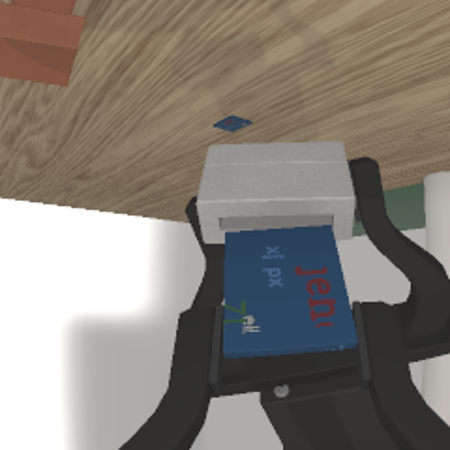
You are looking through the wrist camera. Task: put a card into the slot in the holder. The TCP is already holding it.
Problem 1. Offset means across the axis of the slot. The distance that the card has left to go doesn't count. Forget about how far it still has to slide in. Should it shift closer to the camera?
Yes
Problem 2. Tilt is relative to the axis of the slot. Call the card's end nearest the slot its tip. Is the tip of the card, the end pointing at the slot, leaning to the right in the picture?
No
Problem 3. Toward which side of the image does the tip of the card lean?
Left
